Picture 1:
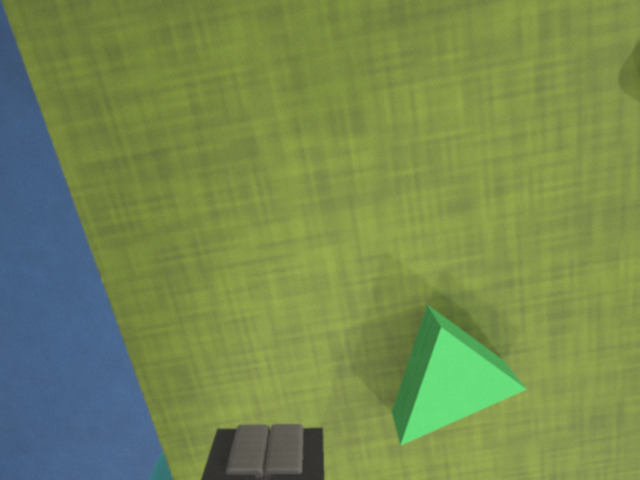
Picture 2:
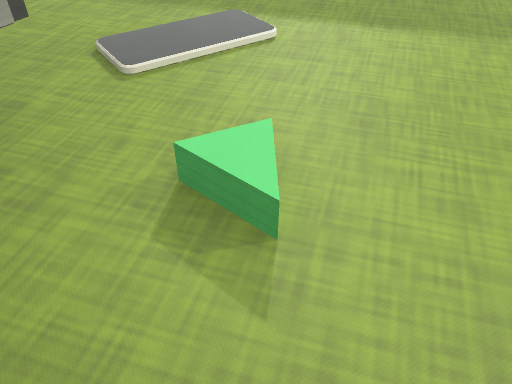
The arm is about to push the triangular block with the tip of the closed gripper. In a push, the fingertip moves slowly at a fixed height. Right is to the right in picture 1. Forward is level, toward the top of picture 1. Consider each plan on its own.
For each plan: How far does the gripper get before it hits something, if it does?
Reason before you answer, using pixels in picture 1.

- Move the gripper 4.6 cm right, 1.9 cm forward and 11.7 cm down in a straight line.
Path of the gripper's tip: (271, 447) to (373, 257)
Height above the table: 10.9 cm to -0.8 cm
After 11.8 cm, a finger hits the table at (371, 251).
Answer: About 11.8 cm

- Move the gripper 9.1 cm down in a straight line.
Path of the gripper's tip: (271, 447) to (289, 310)
Height above the table: 10.9 cm to 1.8 cm
Nothing is in the way.
Answer: All the way
